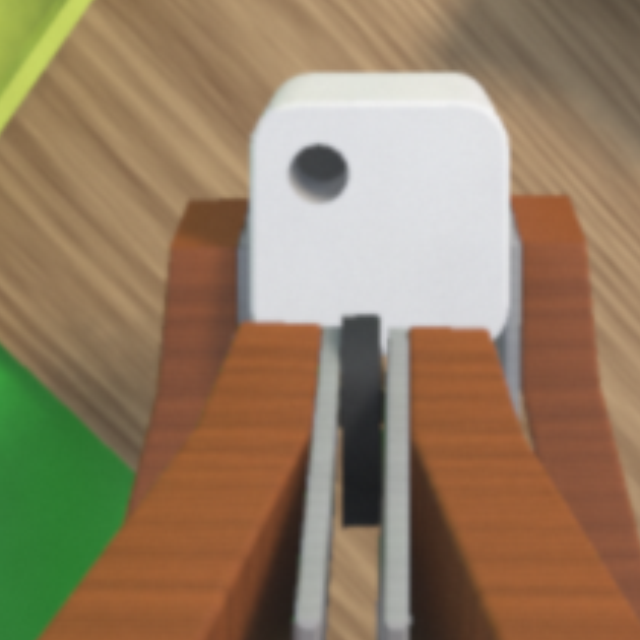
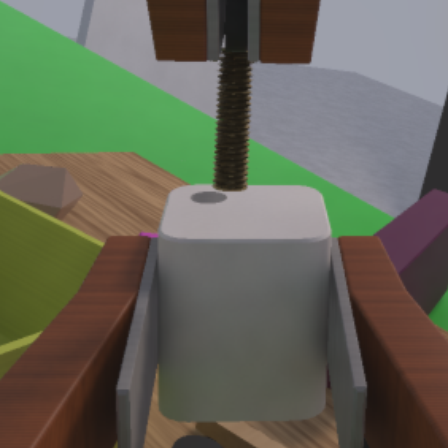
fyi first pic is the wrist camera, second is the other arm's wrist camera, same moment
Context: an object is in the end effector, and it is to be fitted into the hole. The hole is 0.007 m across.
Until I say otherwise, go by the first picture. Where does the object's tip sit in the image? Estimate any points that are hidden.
[356, 364]
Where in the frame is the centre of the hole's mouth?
[318, 174]
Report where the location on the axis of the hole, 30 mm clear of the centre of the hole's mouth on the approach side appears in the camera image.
[306, 223]
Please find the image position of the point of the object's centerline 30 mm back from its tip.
[361, 420]
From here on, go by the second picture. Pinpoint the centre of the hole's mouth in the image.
[208, 197]
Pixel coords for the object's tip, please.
[229, 188]
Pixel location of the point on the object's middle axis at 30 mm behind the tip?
[238, 6]
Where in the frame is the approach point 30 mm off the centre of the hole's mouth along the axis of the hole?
[209, 40]
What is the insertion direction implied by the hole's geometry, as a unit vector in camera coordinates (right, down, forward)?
[-0.03, 0.98, 0.17]
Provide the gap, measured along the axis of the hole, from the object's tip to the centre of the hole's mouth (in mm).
8 mm
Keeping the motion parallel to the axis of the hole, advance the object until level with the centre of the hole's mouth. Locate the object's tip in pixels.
[229, 236]
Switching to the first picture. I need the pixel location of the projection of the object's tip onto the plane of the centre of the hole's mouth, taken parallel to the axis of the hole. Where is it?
[357, 344]
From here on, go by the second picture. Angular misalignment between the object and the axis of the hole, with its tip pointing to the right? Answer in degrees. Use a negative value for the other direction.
-2
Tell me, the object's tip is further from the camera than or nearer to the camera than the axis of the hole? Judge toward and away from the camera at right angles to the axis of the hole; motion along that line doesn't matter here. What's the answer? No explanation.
nearer
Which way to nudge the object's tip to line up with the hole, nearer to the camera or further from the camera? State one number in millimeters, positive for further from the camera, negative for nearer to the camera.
20
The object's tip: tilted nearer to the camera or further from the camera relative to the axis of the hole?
nearer
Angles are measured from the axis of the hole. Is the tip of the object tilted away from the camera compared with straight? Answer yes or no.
no
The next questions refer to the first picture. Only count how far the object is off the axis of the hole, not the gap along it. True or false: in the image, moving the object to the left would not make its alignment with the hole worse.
True
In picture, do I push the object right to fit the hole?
No
